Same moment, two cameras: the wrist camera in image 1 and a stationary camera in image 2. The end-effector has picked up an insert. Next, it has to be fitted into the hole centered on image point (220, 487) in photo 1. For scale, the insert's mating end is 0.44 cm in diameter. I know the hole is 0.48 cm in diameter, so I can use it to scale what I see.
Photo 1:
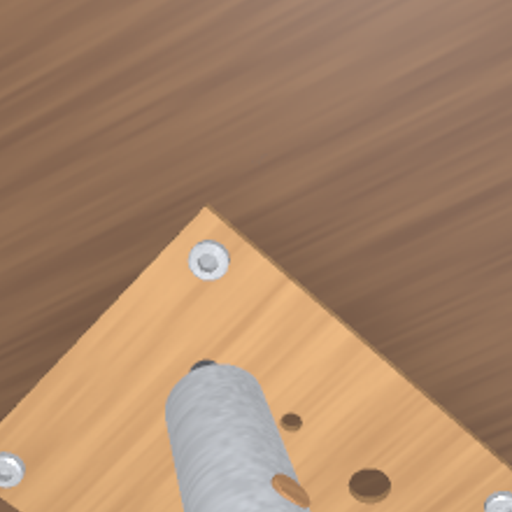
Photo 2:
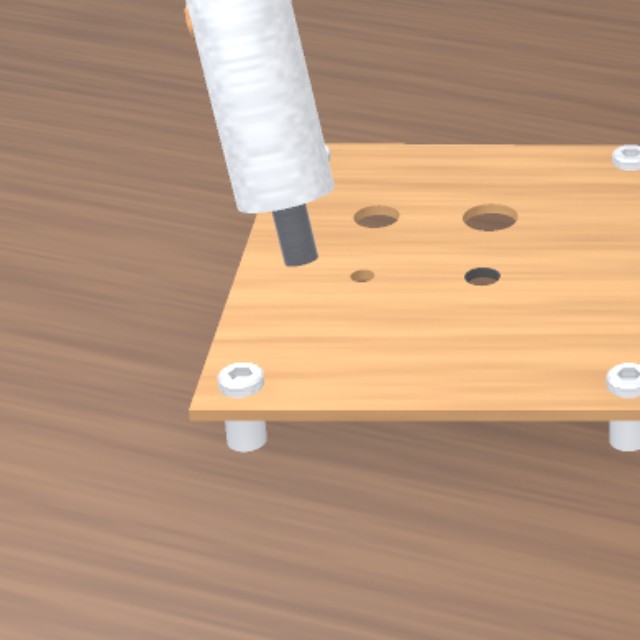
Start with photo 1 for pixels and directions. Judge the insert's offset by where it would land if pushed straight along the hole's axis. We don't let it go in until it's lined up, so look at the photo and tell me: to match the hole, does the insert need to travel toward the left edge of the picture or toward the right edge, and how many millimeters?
Toward the right edge, 6.6 mm
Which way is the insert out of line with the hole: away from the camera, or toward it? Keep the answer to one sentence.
It is out of line toward the camera.
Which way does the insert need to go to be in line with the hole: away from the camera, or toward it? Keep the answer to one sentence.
It needs to go away from the camera.
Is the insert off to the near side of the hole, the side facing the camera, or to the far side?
near
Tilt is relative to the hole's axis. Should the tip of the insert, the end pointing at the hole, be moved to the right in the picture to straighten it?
Yes
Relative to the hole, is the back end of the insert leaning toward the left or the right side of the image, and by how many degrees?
Toward the right side, 17.4 degrees
